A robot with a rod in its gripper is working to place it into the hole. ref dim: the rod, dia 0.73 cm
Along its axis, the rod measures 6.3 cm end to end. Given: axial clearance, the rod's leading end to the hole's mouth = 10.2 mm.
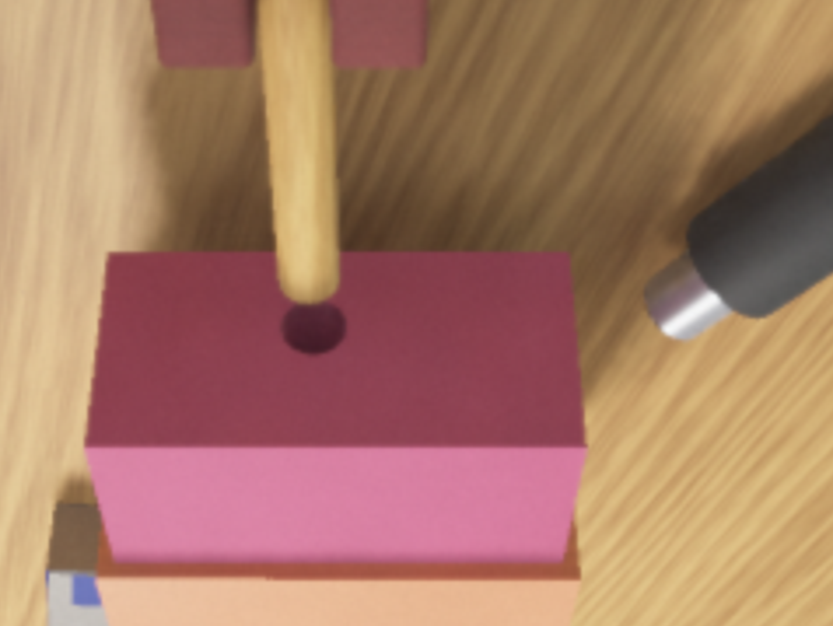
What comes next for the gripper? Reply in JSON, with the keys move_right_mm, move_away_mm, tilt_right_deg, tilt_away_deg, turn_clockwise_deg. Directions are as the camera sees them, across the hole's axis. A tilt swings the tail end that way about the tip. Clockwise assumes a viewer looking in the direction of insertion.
{"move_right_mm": 0.3, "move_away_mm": 0.0, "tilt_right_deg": 0, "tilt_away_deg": 0, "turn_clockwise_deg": 0}
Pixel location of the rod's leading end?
[309, 278]
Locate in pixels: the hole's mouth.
[313, 326]
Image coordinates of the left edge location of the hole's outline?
[280, 328]
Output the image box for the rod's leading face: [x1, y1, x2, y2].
[279, 255, 338, 303]
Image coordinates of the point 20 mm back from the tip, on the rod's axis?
[303, 172]
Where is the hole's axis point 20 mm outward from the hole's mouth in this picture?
[309, 229]
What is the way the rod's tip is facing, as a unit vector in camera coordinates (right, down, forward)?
[0.00, 0.59, 0.81]
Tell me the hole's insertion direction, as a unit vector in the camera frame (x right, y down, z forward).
[0.00, 0.59, 0.81]
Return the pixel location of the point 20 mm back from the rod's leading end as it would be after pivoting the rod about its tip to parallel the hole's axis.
[304, 172]
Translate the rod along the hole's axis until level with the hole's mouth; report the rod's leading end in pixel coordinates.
[311, 326]
